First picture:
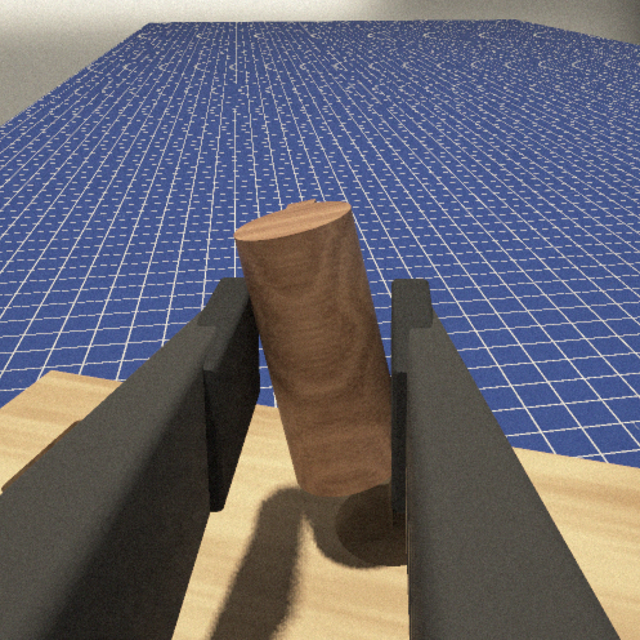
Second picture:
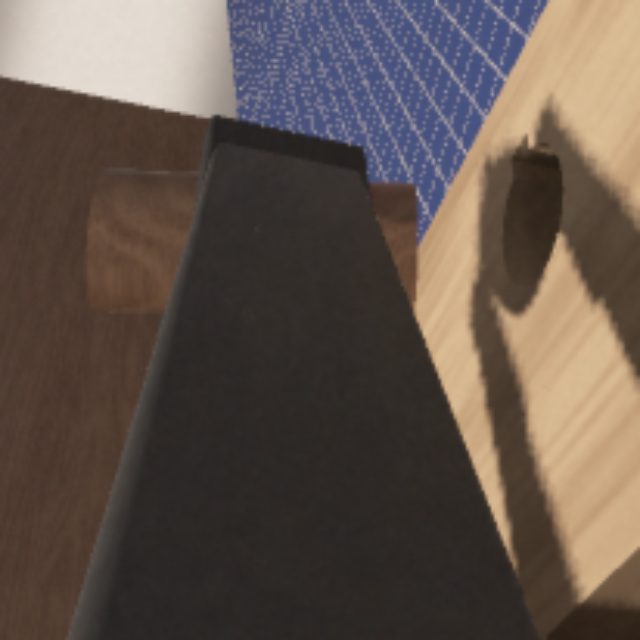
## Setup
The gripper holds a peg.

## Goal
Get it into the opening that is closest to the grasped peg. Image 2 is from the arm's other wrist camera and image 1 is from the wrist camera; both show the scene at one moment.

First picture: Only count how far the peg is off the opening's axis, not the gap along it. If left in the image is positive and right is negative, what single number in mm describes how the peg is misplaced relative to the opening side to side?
+6.8 mm

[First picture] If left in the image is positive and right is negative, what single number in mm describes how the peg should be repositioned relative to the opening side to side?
-6.8 mm

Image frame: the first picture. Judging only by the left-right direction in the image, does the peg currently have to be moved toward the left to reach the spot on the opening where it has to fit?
No

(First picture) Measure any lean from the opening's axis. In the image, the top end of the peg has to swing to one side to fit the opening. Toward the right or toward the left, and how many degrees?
Toward the right, 13°

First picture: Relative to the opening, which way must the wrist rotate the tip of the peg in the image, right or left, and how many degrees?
Left, 13 degrees

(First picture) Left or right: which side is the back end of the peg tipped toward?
Left

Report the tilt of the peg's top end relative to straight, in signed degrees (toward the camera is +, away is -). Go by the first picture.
-5°

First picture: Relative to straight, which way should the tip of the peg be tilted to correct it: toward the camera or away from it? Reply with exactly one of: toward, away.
away

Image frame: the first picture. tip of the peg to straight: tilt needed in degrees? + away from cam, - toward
+5°

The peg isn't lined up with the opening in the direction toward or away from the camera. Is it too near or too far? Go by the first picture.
Too near

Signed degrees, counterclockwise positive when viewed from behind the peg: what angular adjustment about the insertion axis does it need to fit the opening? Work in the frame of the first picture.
-15

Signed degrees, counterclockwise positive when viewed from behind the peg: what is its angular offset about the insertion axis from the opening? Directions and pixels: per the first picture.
+15
